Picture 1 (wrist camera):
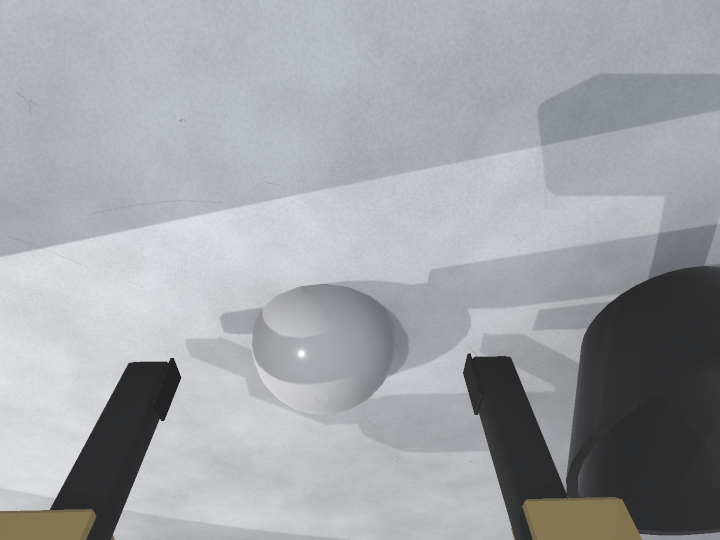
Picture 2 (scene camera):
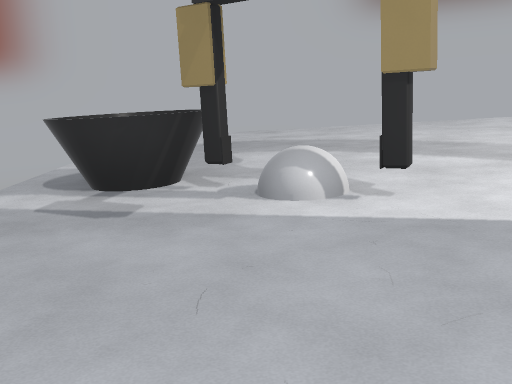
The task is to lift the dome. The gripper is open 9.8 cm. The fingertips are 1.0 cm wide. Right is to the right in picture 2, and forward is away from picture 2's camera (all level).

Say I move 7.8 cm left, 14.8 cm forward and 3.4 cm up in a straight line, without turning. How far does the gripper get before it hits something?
About 0.6 cm
